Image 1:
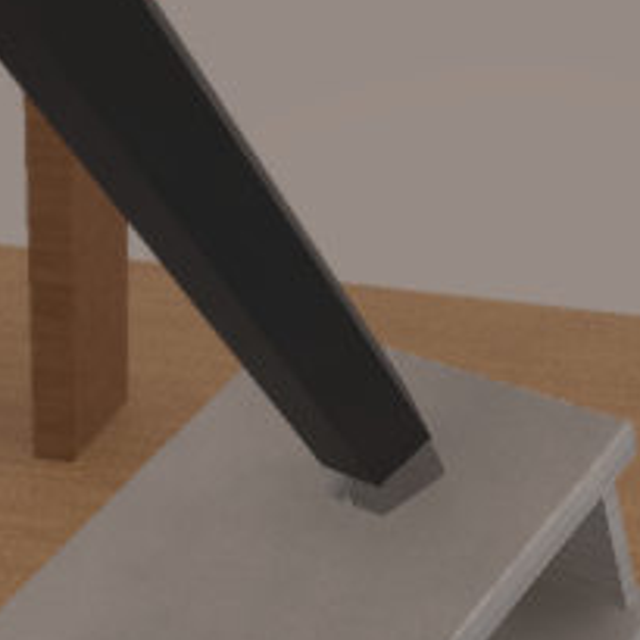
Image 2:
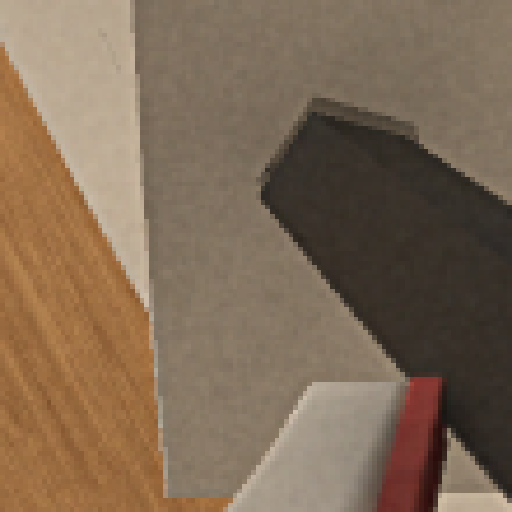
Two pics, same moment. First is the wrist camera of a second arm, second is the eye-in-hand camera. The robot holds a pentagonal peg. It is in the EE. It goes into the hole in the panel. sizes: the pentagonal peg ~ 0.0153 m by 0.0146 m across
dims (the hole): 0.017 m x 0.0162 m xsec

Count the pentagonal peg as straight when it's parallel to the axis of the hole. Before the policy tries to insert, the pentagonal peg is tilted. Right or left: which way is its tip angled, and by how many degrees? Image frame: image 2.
Left, 16 degrees
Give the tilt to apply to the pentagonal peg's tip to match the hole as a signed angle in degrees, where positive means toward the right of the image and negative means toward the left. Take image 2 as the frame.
+16°
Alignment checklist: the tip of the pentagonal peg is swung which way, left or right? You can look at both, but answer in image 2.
left
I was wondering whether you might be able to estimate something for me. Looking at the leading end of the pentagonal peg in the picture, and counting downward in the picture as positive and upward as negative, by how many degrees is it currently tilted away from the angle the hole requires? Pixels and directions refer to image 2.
+3°
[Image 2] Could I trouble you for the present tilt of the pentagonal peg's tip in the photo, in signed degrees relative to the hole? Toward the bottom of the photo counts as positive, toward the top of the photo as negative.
+3°
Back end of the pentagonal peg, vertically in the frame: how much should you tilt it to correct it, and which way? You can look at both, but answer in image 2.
3°, down
